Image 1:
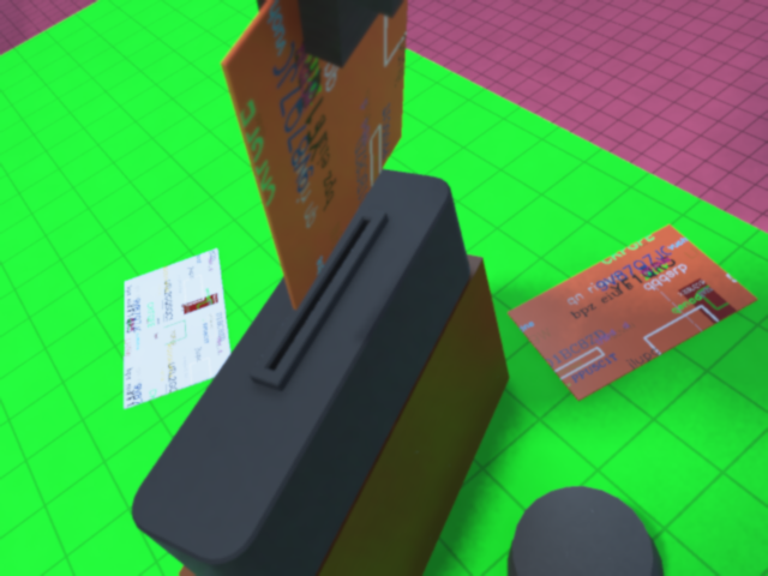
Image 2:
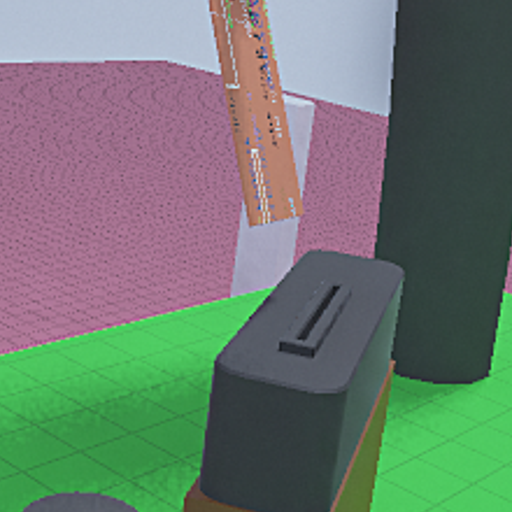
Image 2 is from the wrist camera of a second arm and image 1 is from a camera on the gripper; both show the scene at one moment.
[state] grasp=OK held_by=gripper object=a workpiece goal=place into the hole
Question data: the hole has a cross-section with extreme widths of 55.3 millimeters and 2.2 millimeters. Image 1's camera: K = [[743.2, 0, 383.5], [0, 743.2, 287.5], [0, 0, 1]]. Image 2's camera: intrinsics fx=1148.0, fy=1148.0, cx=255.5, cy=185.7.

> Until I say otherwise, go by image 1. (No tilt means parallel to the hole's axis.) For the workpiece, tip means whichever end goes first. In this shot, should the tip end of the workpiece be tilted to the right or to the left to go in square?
It should be tilted to the right.

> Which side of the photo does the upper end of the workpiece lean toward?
The right.

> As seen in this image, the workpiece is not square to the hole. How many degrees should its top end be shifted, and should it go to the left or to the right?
7 degrees, to the left

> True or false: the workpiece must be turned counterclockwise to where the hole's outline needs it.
True

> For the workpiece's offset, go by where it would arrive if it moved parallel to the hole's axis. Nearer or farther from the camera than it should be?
nearer

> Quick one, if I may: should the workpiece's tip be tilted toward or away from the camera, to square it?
Toward

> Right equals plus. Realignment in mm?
-14 mm
